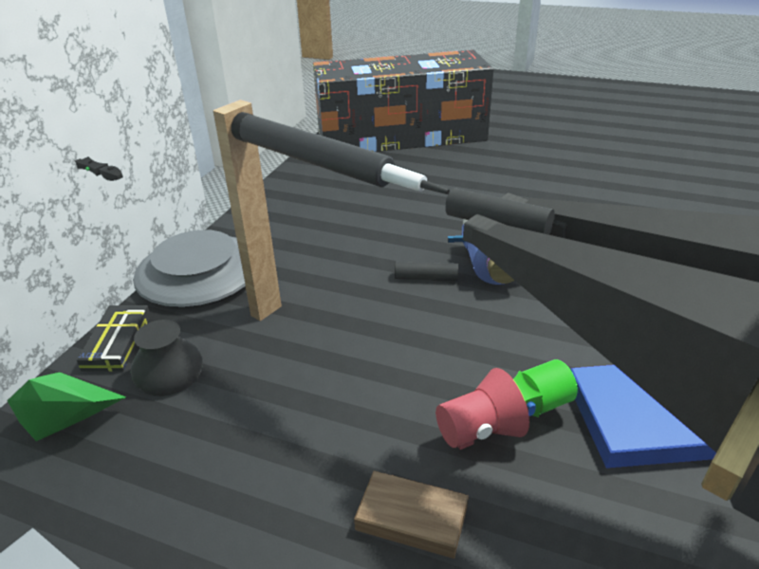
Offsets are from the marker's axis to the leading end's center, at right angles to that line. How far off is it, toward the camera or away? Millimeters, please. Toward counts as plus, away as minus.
-1.8 mm

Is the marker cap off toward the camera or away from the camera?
away from the camera

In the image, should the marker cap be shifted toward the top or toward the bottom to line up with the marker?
Toward the top

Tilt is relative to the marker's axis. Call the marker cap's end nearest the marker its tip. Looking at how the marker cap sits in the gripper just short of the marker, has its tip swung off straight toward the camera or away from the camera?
Its tip has swung 4° toward the camera.

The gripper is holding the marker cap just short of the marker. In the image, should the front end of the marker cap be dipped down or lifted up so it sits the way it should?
up
